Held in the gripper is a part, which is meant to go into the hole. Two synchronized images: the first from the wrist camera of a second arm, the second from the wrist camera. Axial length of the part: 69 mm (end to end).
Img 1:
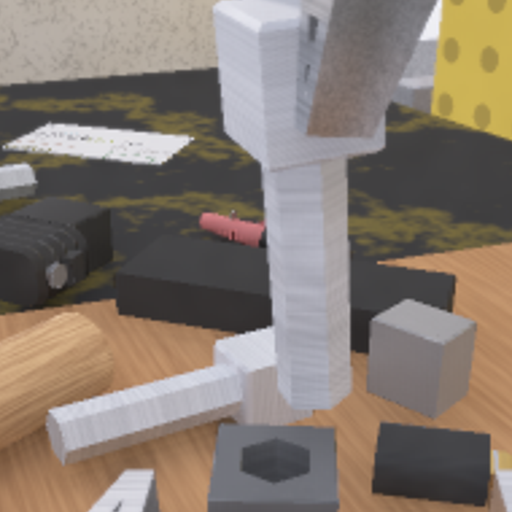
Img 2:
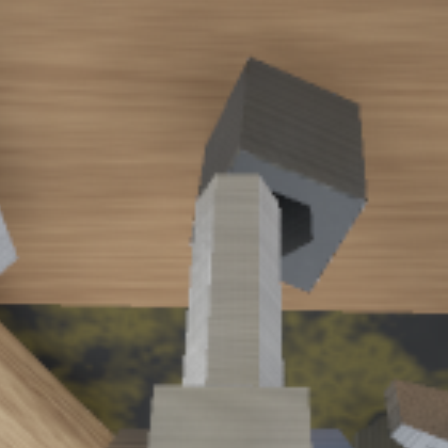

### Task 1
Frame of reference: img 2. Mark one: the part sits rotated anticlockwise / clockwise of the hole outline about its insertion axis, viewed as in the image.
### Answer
anticlockwise

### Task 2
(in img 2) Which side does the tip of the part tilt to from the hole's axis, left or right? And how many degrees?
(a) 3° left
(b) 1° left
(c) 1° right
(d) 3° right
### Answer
a

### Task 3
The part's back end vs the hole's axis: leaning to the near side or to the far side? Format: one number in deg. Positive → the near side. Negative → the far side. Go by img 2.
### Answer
-6

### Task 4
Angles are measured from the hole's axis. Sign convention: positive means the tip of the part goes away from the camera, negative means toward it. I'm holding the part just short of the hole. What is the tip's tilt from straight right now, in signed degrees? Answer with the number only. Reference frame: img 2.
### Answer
-6

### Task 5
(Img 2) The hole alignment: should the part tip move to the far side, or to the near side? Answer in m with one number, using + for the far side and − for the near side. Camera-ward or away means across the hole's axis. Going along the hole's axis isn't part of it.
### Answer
0.010

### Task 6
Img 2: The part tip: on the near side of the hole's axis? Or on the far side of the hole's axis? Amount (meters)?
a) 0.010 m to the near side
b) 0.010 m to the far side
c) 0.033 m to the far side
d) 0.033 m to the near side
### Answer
a

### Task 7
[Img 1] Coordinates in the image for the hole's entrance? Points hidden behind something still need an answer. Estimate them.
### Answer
[275, 460]

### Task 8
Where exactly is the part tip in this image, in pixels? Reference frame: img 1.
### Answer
[314, 390]

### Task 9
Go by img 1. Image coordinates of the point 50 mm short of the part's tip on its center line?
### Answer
[302, 131]

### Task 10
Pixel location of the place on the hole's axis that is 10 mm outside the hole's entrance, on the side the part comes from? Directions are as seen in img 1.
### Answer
[276, 413]

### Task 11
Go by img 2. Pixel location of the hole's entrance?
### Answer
[276, 225]

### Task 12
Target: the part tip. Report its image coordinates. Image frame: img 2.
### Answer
[237, 203]

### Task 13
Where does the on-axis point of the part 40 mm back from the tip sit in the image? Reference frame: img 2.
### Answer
[232, 385]

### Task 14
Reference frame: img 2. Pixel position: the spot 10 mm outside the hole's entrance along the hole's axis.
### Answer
[274, 258]

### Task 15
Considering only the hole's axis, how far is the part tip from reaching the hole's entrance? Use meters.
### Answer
0.009 m

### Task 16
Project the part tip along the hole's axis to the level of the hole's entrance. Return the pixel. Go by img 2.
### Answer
[240, 174]

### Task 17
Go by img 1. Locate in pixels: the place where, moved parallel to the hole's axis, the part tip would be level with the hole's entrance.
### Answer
[312, 431]

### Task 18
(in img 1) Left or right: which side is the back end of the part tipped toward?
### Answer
Left

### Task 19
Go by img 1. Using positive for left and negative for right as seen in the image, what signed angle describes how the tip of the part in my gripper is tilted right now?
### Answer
-5°
